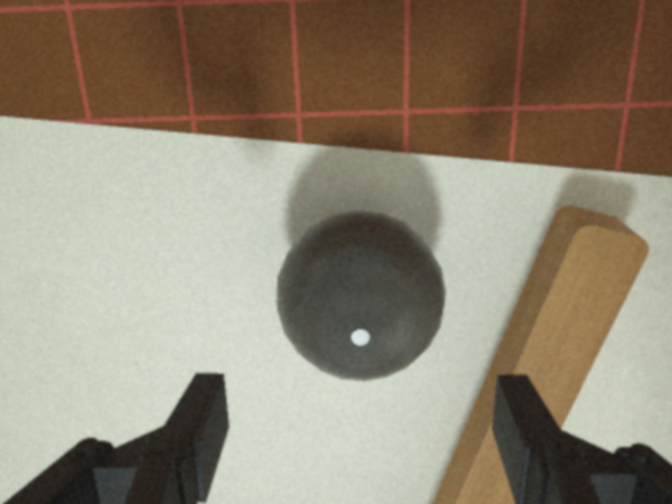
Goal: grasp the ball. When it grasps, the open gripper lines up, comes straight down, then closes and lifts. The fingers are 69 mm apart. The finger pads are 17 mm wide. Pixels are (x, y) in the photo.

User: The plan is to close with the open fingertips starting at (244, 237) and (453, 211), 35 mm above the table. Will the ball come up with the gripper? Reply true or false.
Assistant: false
